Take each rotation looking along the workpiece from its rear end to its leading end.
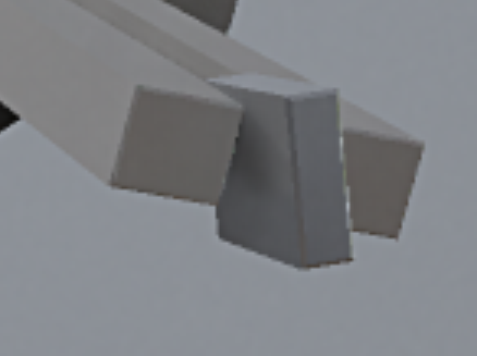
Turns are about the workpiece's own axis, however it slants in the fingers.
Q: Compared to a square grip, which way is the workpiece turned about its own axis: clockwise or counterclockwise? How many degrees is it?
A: clockwise, 18°
